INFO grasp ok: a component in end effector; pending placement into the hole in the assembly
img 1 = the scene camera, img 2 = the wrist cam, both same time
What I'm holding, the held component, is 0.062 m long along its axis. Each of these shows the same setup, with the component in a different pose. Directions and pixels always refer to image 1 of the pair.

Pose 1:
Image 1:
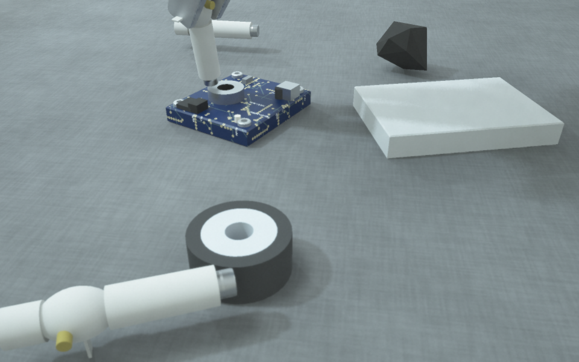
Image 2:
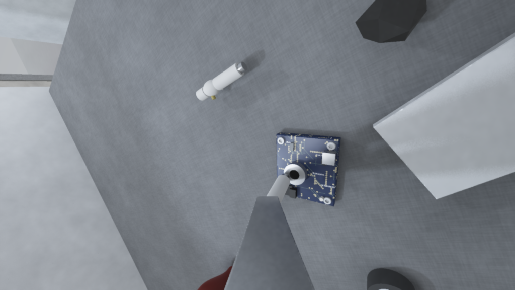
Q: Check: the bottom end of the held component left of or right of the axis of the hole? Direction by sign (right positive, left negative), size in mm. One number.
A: -8
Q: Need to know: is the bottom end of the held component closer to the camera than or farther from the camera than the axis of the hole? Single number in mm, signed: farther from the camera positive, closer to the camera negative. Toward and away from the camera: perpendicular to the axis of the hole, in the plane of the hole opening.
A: 3
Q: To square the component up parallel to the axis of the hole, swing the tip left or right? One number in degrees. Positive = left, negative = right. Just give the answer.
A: 5
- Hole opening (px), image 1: (225, 87)
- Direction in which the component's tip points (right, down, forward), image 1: [0.06, 0.72, 0.69]
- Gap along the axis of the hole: 2 mm

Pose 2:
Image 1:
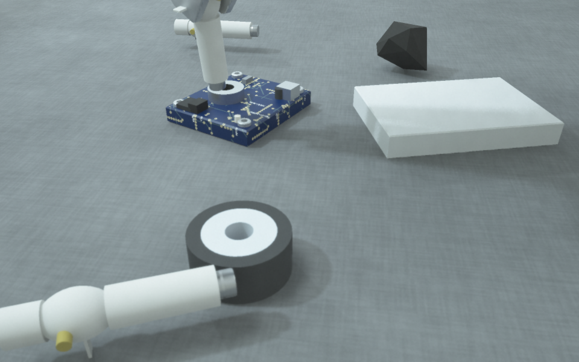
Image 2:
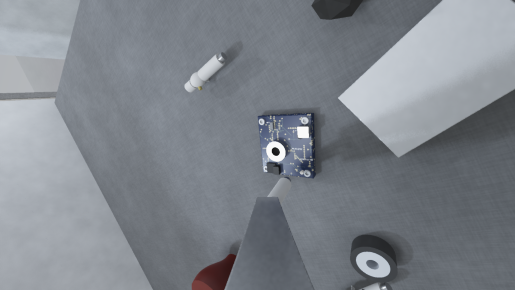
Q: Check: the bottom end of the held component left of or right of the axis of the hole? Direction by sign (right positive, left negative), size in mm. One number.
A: -4
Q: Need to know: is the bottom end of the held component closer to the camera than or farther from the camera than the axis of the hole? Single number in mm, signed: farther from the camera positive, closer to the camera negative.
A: -27
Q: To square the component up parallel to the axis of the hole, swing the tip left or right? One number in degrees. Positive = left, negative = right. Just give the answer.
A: 4
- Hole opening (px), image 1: (225, 87)
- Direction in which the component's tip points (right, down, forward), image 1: [0.06, 0.77, 0.63]
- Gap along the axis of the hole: 11 mm

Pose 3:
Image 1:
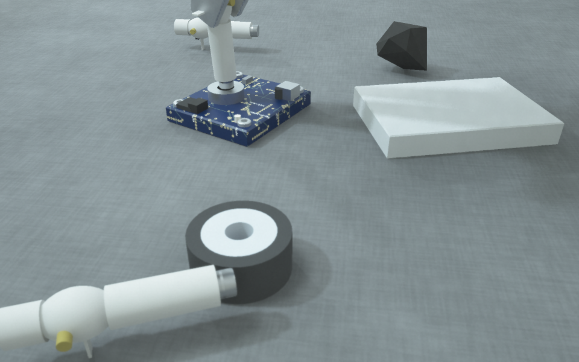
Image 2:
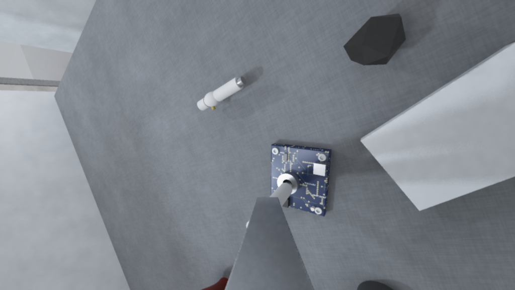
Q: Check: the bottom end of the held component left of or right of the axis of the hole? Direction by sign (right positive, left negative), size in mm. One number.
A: 1
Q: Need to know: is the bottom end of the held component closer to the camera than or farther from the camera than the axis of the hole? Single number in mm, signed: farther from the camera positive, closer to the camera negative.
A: -2
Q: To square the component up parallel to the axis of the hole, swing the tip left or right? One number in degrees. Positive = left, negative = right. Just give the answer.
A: 3
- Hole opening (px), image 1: (225, 87)
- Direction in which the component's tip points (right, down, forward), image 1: [0.05, 0.81, 0.59]
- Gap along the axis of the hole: 1 mm
